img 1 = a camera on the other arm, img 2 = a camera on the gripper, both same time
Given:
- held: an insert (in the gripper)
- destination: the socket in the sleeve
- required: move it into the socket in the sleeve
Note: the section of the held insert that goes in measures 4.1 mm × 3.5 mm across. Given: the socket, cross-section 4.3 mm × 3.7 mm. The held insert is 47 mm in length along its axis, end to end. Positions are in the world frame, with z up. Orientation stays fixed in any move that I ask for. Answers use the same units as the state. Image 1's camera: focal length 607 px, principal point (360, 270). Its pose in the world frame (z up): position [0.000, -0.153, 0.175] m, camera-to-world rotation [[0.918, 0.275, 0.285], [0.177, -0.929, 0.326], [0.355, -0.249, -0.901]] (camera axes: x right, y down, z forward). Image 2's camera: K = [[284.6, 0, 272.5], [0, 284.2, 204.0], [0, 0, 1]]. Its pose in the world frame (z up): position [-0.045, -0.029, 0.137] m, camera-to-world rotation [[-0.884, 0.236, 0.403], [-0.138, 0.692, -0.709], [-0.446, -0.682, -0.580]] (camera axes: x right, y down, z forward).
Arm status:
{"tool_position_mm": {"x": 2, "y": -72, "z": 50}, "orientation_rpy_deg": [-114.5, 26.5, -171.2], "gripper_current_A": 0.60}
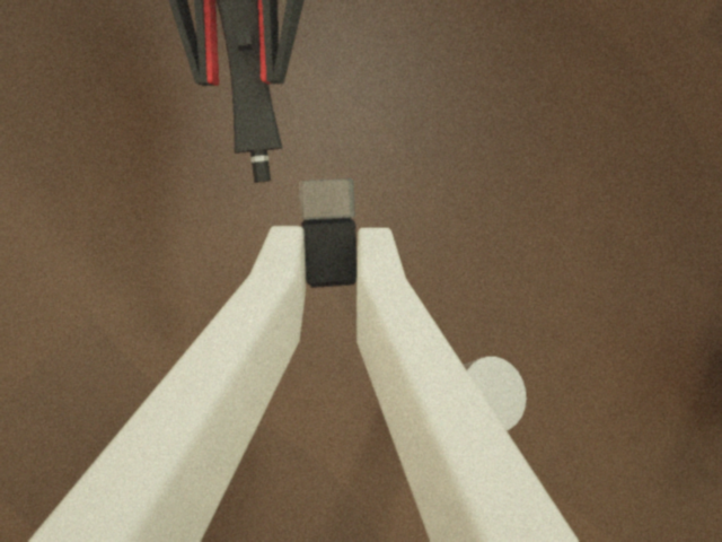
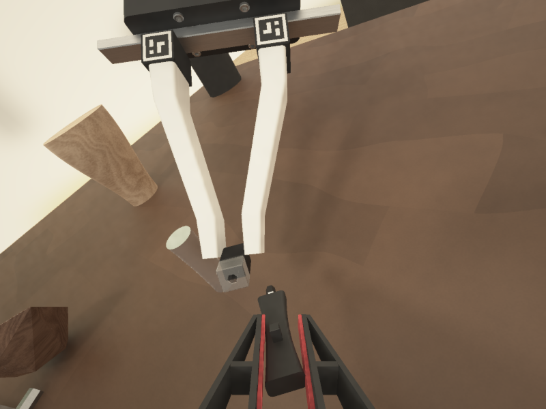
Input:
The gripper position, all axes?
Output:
{"x": 2, "y": -72, "z": 50}
